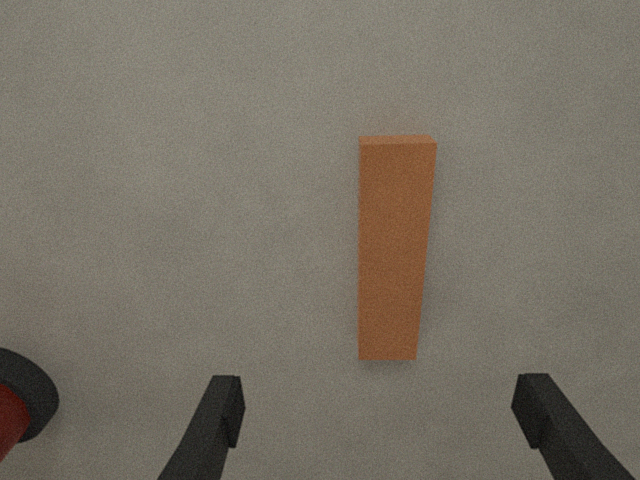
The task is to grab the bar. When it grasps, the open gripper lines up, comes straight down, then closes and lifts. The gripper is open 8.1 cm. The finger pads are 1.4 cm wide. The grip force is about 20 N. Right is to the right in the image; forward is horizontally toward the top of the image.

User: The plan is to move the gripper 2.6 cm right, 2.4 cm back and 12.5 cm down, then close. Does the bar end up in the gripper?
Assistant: Yes
